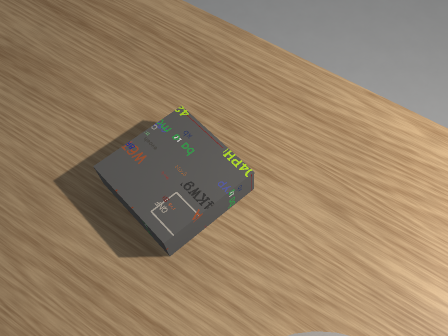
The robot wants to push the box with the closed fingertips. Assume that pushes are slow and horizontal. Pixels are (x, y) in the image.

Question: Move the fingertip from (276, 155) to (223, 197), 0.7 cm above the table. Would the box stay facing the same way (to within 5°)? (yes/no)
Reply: no

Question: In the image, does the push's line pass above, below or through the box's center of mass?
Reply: Below it

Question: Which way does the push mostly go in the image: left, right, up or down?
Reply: left
